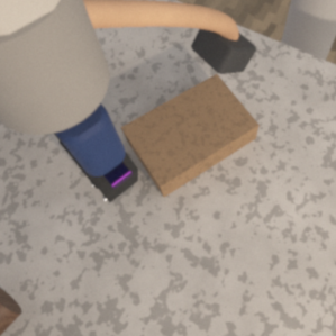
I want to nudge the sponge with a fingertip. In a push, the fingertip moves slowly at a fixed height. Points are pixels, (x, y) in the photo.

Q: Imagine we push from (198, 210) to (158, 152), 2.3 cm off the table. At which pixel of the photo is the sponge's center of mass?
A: (191, 133)

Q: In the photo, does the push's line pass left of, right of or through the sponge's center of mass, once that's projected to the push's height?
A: Left of it

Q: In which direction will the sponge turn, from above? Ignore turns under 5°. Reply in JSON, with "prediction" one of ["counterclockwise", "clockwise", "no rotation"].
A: {"prediction": "clockwise"}
